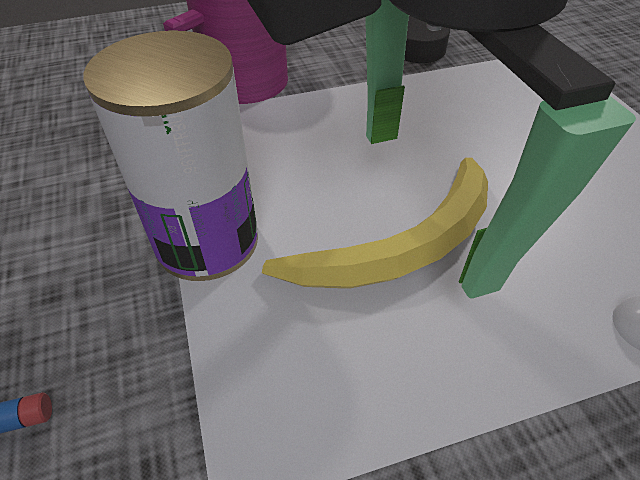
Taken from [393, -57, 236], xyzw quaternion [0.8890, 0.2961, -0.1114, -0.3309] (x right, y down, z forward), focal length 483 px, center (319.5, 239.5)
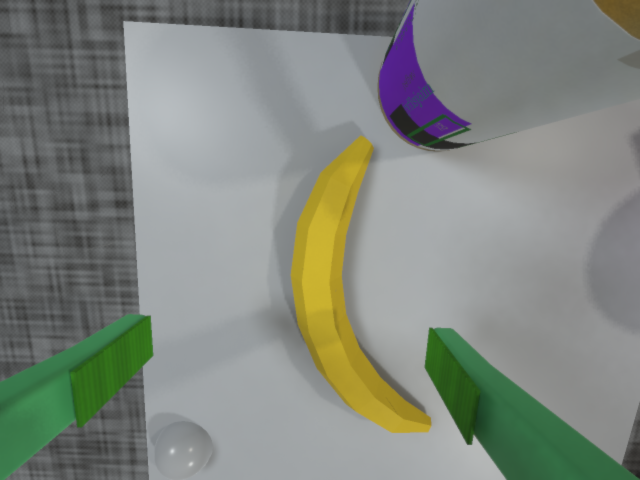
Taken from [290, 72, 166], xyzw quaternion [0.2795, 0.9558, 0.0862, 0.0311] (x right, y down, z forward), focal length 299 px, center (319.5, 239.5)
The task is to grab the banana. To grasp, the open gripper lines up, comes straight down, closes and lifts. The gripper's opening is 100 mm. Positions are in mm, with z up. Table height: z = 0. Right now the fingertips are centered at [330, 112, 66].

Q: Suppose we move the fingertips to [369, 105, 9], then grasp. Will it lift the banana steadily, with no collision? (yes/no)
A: no

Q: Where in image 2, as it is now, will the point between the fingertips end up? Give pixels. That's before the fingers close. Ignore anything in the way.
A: [236, 313]
